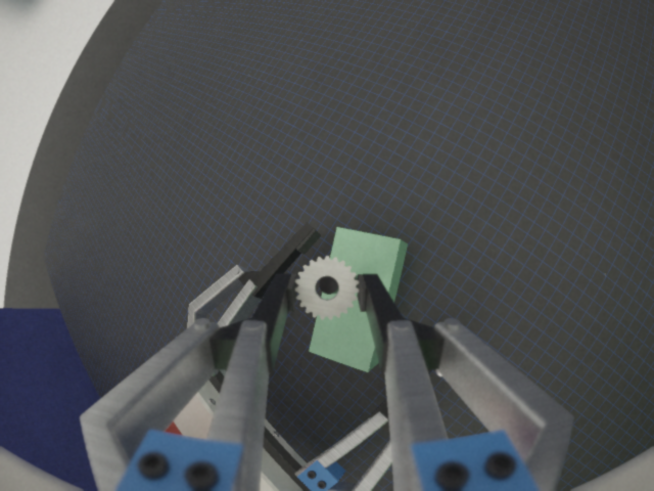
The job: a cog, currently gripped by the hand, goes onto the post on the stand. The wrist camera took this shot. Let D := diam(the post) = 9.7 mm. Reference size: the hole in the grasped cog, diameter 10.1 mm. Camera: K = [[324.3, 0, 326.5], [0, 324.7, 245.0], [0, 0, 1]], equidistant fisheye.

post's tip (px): (328, 284)
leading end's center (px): (327, 287)
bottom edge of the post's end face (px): (328, 294)
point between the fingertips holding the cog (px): (327, 285)
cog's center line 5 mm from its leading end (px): (327, 287)
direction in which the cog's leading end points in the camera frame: [0.00, 0.10, 1.00]
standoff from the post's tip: 11.7 mm
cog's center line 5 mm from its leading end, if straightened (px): (322, 287)
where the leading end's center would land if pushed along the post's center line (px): (337, 287)
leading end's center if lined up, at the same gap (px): (317, 284)
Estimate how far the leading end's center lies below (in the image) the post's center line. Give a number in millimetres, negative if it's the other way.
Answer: 1.5
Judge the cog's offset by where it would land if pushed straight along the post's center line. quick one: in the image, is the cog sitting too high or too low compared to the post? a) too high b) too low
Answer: b
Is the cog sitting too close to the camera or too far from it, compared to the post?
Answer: Too close
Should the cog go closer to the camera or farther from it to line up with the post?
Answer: Farther
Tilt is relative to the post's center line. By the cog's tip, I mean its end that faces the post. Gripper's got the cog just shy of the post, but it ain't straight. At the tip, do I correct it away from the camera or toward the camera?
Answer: Toward
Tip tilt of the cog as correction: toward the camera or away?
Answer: As correction, the tip should be tilted 24° toward the camera.
